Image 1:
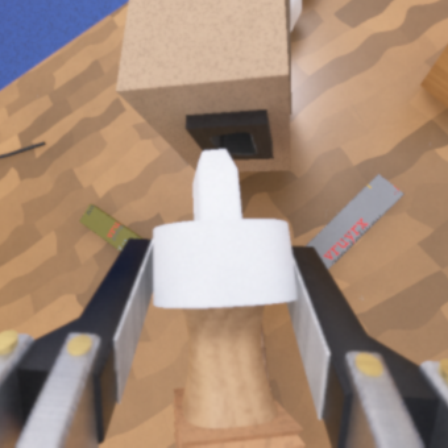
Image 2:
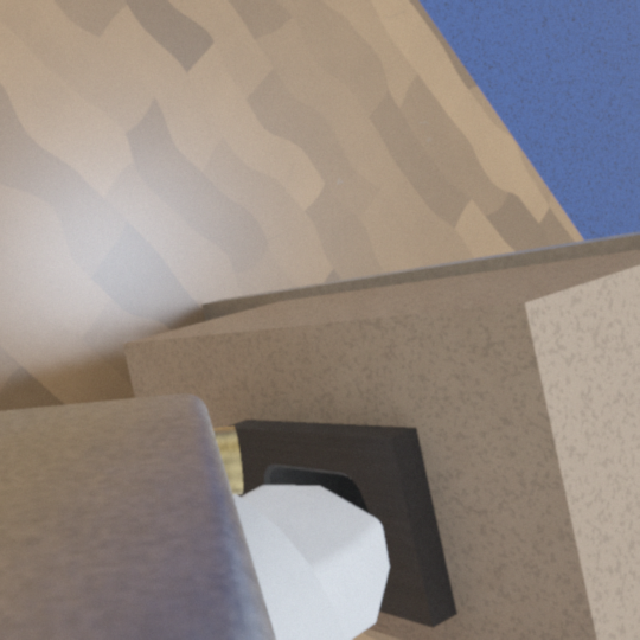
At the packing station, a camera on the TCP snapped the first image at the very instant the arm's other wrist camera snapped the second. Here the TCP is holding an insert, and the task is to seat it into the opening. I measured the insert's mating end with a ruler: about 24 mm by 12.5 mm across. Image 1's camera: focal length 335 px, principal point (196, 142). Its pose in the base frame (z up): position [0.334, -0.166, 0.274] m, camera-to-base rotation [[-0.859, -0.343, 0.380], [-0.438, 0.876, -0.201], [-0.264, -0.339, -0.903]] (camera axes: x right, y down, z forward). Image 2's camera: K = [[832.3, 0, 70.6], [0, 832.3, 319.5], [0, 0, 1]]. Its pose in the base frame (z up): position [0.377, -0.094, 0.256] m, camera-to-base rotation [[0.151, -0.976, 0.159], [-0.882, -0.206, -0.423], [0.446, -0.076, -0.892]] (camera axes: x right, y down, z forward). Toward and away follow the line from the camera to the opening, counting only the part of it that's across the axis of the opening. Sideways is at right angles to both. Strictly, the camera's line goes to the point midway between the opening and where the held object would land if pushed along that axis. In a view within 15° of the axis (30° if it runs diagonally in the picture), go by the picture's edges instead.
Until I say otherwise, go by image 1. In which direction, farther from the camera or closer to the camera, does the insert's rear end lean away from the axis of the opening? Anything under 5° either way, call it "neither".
neither
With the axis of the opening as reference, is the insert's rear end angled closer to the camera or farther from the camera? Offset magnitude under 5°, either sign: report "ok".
ok
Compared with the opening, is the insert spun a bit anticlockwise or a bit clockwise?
clockwise
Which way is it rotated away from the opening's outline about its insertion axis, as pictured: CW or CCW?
CW
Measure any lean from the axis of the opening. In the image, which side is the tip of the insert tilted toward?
Left
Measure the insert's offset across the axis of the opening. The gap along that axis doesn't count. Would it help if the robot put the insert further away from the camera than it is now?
Yes
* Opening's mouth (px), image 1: (234, 145)
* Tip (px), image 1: (211, 156)
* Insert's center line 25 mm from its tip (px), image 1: (216, 228)
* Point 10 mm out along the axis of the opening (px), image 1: (234, 168)
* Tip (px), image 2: (346, 523)
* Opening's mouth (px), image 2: (315, 515)
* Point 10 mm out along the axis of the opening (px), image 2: (272, 534)
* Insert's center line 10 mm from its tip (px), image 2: (298, 552)
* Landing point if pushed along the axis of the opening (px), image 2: (397, 500)
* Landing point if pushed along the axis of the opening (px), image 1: (212, 128)
